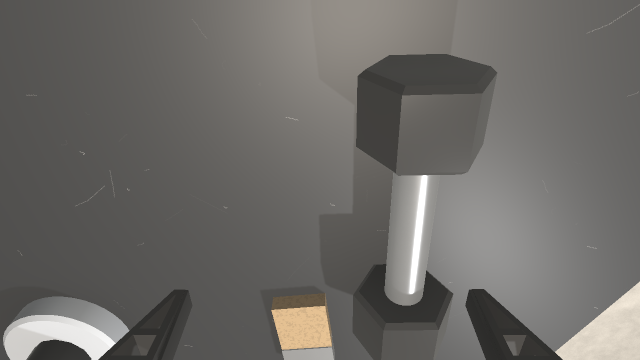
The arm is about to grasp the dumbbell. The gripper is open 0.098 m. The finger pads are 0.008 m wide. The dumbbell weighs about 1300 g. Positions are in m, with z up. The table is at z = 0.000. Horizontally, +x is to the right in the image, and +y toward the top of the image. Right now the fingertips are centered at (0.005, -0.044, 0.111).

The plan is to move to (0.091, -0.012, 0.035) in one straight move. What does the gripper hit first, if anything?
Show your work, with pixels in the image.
Path of the gripper's tip: (327, 297) to (510, 129)
Height above the table: 0.111 m to 0.035 m
After 0.103 m, a finger hits the dumbbell at (383, 140).
Answer: The dumbbell

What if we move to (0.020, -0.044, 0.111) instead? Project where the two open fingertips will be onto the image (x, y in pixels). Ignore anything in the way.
(233, 297) and (510, 296)

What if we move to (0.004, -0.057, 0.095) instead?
(206, 289) and (448, 289)

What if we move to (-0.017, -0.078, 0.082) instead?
(174, 302) and (387, 302)

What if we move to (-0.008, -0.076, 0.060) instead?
(205, 266) and (399, 265)

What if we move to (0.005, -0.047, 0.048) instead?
(228, 204) and (427, 203)

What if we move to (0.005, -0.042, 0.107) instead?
(193, 285) and (463, 284)

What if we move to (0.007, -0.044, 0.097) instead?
(206, 269) and (461, 268)
